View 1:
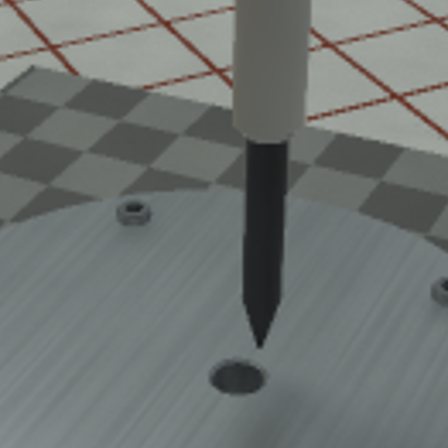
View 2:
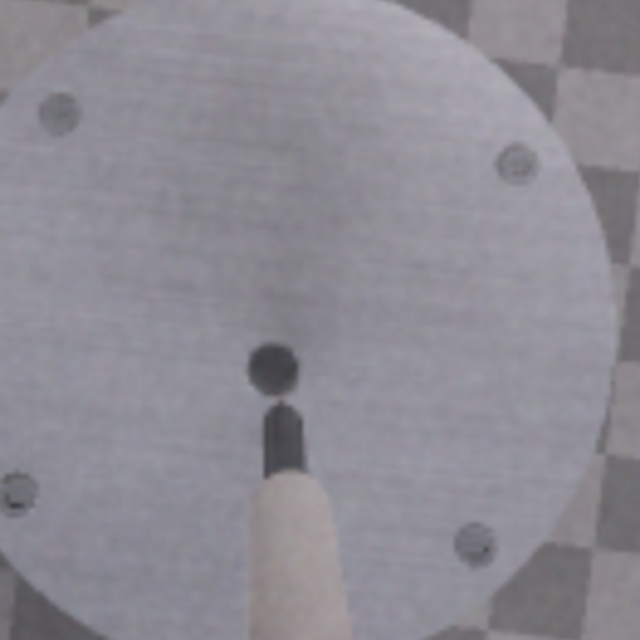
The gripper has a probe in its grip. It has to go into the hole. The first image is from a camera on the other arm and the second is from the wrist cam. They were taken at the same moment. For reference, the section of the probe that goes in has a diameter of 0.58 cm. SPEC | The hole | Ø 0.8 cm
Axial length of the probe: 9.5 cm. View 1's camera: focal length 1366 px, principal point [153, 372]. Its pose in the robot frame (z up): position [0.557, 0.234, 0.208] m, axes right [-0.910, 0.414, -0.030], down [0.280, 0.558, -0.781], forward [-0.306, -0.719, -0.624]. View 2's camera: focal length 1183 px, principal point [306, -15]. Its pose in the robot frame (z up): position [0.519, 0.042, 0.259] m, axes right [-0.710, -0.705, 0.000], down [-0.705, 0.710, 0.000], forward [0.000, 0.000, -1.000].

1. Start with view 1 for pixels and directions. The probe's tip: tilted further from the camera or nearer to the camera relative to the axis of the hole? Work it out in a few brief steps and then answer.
Tip at [259, 346]
50 mm back along its center line: [271, 30]
If it were straight, that would be at [266, 37]
The difference has a component of 8.1 px further from the camera
At about 3.34 px/mm, that's 8.1 / 3.34 = 2.4 mm
Its rear end leans asin(2.4 / 50) = 3° that way, so its tip points nearer to the camera
Final answer: Nearer
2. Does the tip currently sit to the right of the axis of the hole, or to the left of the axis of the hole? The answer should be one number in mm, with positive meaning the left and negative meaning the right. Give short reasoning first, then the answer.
Tip at [259, 346], hole at [238, 376]
Gap along the axis ≈ 5.5 mm
Pushed straight in, it lands at [259, 375]
Its miss has a component of 20.8 px to the right
Scale that way ≈ 6.52 px/mm
Offset = 20.8 / 6.52 = 3.2 mm
Final answer: -3.2
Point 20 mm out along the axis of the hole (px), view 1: [239, 268]
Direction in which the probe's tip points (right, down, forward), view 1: [0.01, 0.81, 0.59]
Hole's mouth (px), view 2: [272, 371]
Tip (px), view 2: [280, 403]
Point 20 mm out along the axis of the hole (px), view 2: [268, 419]
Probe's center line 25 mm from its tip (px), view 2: [286, 471]
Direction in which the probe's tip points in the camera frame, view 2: [-0.05, 0.00, 1.00]
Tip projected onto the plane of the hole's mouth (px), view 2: [281, 390]
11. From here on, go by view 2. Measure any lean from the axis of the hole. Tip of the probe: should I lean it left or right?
Right.
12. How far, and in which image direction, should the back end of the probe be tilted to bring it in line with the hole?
3° to the left
